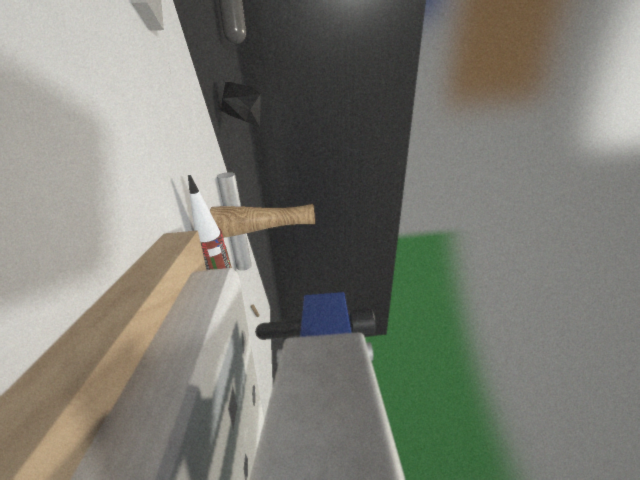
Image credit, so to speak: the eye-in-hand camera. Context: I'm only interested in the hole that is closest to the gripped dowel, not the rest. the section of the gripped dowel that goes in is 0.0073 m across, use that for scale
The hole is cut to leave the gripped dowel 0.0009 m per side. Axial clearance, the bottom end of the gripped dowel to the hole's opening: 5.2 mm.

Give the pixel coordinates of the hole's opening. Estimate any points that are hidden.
(244, 343)
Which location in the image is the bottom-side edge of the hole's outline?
(244, 354)
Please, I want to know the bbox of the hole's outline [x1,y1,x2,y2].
[242, 332, 246, 354]
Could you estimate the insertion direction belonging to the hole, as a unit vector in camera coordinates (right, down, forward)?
[-0.99, 0.10, -0.08]
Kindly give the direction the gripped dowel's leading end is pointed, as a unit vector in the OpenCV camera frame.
[-1.00, 0.08, -0.05]
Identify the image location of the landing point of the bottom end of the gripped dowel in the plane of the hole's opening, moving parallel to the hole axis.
(243, 333)
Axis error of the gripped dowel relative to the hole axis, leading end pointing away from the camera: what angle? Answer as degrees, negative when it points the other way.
2
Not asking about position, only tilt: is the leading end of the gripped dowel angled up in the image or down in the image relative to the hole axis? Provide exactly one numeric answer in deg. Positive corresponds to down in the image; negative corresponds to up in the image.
-1
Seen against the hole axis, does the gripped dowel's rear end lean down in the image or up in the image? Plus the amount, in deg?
1° down
